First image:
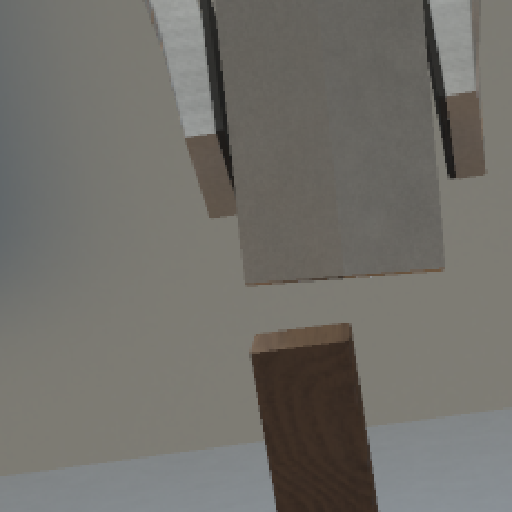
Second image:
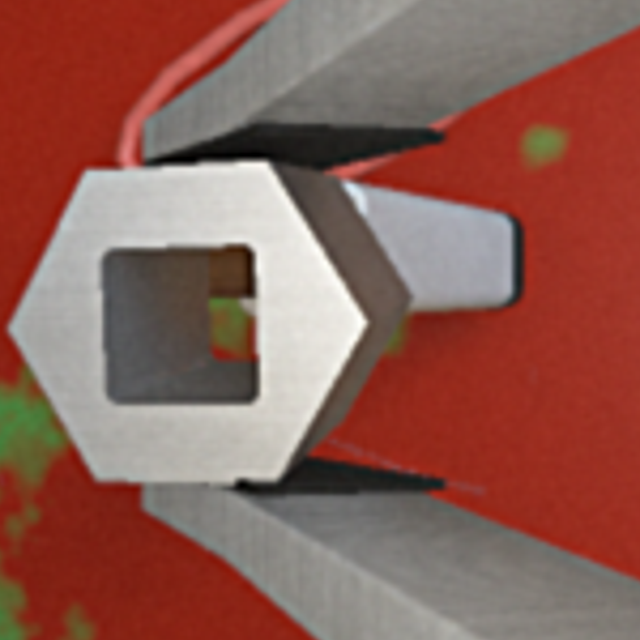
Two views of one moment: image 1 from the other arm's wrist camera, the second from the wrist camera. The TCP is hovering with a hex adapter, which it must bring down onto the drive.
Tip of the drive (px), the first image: x=301, y=337
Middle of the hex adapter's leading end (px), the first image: x=347, y=278
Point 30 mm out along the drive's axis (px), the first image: x=263, y=97
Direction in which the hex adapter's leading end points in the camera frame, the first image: [0.08, 0.98, 0.20]
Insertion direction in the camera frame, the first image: [0.11, 0.93, 0.36]
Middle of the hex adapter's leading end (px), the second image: x=269, y=299
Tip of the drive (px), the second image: x=193, y=242
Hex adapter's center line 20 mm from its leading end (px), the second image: x=229, y=311
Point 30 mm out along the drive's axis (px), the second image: x=70, y=234
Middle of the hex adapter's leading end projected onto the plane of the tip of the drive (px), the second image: x=285, y=299
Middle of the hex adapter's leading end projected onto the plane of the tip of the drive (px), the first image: x=352, y=315
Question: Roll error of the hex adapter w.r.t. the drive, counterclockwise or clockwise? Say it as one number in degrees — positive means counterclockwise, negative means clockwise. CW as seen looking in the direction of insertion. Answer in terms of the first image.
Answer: 0
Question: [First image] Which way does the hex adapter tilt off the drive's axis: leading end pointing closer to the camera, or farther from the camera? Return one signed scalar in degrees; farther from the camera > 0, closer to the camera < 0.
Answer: -9
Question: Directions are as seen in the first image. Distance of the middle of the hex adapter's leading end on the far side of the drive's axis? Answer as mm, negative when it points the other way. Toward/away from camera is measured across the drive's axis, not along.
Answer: 10.6
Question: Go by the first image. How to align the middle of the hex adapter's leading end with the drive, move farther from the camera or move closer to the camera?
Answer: Closer
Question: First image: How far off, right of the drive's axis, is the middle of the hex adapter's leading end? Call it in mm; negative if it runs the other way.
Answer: 7.1
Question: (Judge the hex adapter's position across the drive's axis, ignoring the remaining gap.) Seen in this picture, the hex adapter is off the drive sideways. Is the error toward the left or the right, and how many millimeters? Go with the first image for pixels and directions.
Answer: Toward the right, 7.1 mm
